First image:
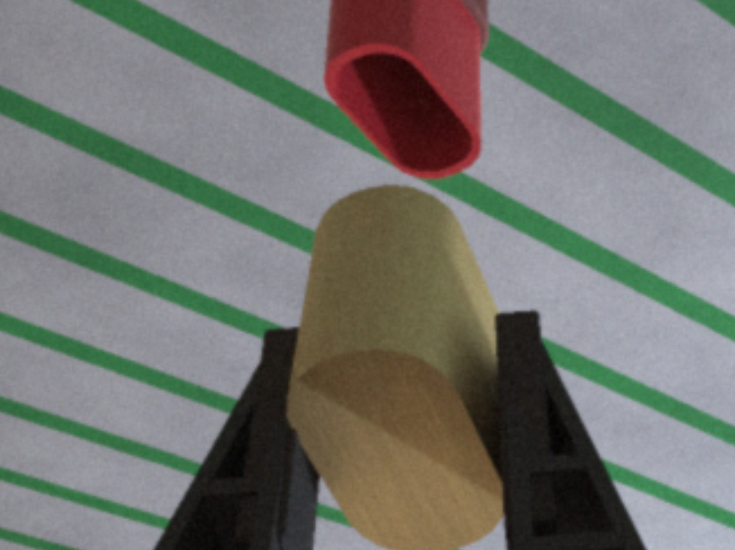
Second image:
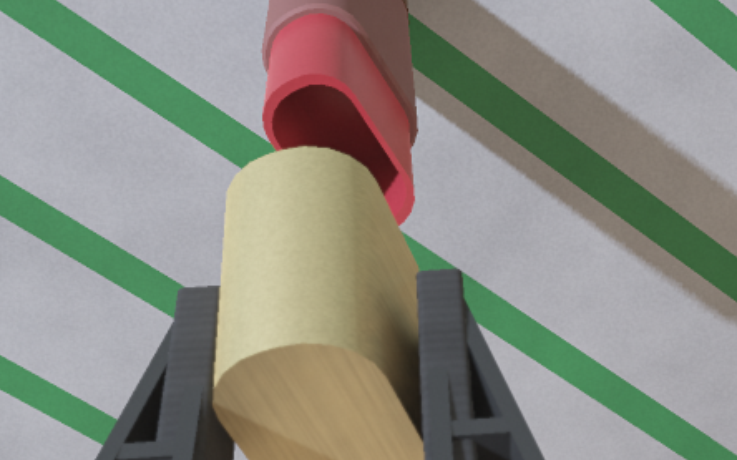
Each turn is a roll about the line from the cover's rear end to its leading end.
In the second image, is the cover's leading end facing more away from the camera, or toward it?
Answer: Away

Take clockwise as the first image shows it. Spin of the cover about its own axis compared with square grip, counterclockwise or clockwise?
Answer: Counterclockwise
